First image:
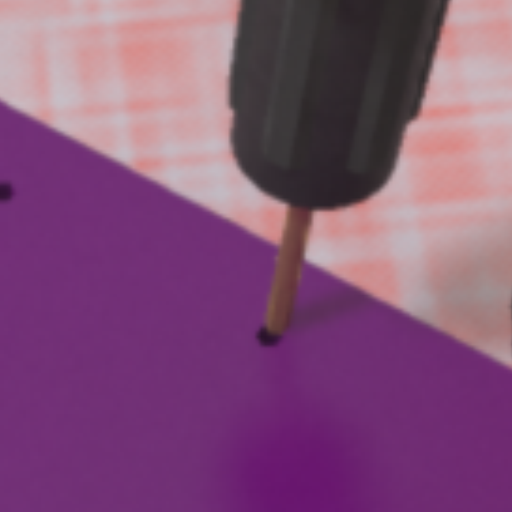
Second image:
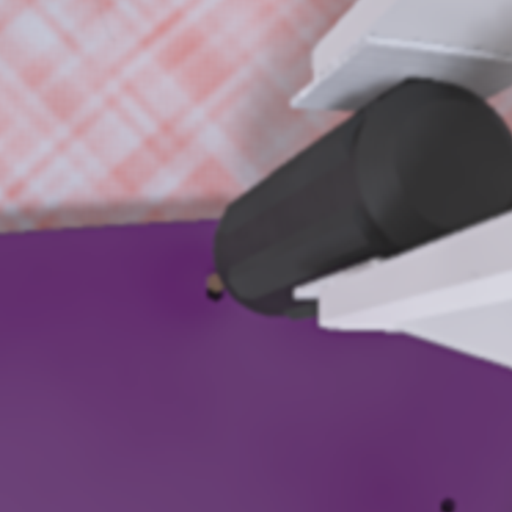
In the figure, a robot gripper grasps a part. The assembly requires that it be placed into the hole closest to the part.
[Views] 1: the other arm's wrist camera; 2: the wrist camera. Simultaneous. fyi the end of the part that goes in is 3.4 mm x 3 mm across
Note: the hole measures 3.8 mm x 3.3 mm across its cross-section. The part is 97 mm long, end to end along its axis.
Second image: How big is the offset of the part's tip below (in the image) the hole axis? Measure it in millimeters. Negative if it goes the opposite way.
-1.8
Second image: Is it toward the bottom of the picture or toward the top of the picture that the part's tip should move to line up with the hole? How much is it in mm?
1.8 mm down
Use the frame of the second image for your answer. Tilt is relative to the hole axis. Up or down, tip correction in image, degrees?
Up 4°
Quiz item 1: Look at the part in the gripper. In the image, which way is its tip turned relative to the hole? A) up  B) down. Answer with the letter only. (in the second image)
B
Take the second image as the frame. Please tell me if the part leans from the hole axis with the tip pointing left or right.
left
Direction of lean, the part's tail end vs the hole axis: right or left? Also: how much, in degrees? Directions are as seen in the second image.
4 degrees right
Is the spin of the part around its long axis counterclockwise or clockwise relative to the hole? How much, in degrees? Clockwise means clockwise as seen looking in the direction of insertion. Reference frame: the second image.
Unclear from this view: probably between 11 degrees clockwise and 25 degrees counterclockwise. A closer look or another angle would help.
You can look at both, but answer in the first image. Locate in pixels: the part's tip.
(276, 325)
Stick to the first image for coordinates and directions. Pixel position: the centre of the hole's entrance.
(269, 335)
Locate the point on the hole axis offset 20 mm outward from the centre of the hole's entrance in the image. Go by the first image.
(273, 243)
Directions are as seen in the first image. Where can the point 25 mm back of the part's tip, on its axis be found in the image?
(301, 204)
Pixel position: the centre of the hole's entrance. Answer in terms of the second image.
(215, 292)
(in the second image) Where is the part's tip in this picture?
(215, 282)
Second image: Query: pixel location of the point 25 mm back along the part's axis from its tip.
(254, 262)
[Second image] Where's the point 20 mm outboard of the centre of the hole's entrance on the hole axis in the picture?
(238, 286)
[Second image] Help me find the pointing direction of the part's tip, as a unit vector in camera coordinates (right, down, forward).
[-0.32, -0.02, 0.95]
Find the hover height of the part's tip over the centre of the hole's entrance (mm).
0.2
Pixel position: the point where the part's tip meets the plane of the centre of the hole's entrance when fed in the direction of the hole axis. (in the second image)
(215, 282)
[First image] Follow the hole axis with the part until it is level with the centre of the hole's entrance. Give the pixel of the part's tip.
(276, 326)
